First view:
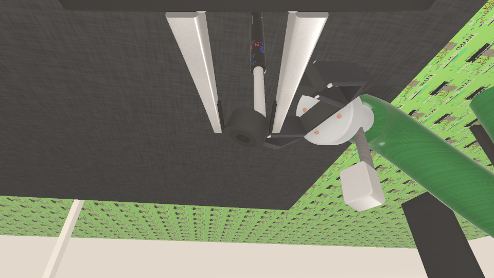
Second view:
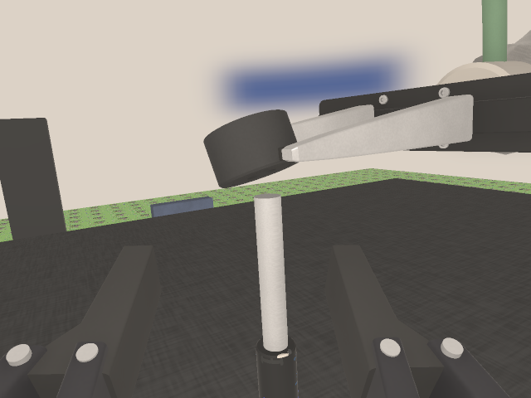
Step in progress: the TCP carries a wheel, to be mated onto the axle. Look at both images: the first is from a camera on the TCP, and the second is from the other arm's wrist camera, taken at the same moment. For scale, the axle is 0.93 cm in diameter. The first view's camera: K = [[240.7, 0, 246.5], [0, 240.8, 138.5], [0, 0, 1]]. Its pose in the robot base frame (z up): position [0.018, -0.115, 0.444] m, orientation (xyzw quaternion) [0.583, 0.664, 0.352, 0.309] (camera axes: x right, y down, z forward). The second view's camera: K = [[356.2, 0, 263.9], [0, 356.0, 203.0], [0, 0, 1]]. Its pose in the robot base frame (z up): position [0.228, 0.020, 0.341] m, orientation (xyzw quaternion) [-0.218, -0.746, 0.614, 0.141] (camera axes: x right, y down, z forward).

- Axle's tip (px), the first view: (260, 116)
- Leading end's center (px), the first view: (250, 120)
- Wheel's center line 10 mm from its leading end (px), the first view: (246, 130)
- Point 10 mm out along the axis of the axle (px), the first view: (260, 126)
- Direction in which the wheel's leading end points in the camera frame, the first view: [0.34, -0.83, 0.45]
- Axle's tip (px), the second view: (267, 195)
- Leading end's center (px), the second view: (261, 174)
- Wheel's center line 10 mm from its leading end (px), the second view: (252, 148)
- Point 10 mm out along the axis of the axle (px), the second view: (265, 167)
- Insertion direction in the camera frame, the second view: [0.06, 0.98, 0.21]
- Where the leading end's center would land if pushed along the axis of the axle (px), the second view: (262, 191)
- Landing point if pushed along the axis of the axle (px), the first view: (250, 113)

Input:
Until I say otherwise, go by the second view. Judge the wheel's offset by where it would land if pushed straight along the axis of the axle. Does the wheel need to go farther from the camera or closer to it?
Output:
Closer to the camera, by 8.7 mm.

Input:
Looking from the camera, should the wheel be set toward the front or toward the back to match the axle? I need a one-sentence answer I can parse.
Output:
It should be set toward the front.

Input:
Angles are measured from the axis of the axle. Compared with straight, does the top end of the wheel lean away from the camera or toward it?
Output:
away

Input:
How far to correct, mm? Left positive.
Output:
-1.6 mm

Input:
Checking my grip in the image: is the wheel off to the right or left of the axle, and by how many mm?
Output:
Left, 1.6 mm
